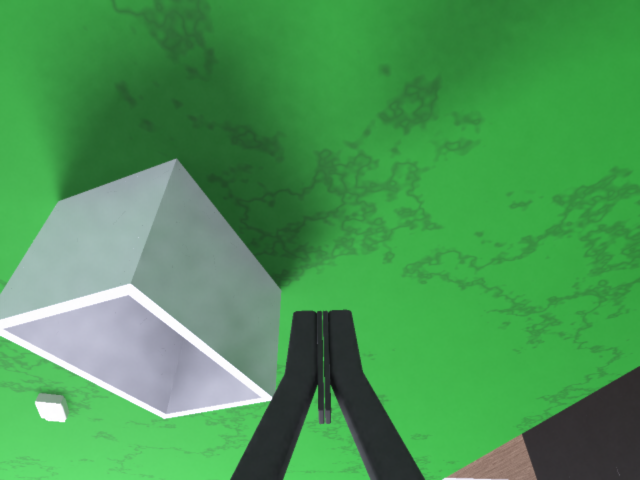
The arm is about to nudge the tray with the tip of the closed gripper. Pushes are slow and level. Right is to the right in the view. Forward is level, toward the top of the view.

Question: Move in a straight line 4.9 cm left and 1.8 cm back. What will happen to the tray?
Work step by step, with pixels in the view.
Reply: The push goes from (322, 319) to (190, 347).
In the view, it goes mostly left.
The center of mass is at (172, 294). Projected to the push's height, it's at (155, 355).
The push's line passes through the center of mass.
Pushing left, through the center of mass, slides it with almost no turn.
Answer: It slides along with almost no turn.
